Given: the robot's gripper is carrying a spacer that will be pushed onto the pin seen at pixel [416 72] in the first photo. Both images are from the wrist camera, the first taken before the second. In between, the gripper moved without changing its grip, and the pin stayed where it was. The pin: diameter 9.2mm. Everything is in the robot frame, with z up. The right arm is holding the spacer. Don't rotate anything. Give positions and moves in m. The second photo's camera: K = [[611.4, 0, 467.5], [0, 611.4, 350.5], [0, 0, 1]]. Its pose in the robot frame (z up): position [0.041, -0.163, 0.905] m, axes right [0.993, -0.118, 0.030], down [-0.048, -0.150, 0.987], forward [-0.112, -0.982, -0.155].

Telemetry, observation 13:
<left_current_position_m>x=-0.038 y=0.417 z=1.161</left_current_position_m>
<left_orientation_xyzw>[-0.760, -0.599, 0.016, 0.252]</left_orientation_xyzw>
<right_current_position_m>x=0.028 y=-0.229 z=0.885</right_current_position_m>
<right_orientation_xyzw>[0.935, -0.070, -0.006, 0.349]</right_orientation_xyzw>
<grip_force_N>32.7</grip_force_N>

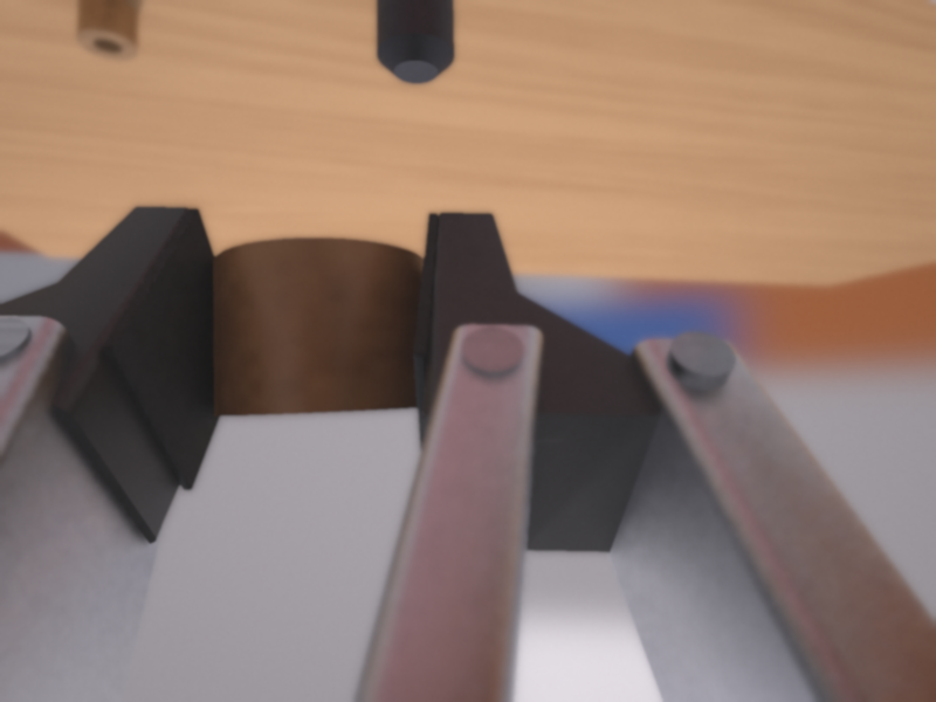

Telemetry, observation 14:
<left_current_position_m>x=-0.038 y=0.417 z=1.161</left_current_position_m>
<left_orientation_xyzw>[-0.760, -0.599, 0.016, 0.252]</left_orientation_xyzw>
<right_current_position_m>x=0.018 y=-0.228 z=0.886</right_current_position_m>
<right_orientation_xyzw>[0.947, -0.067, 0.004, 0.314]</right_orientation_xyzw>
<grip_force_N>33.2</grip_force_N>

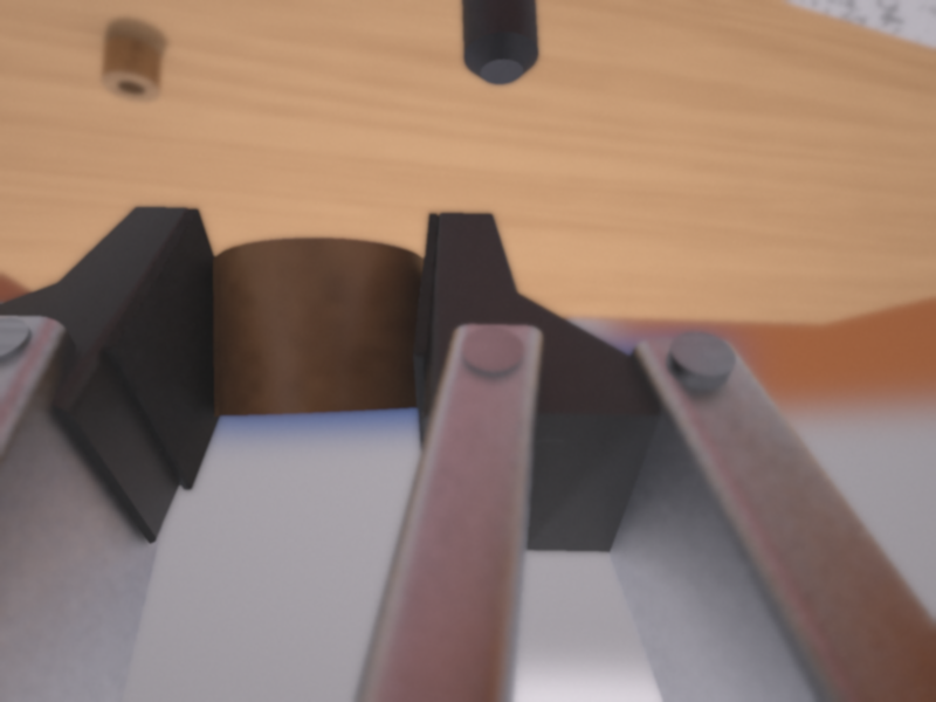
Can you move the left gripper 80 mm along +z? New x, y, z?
x=-0.038 y=0.417 z=1.241
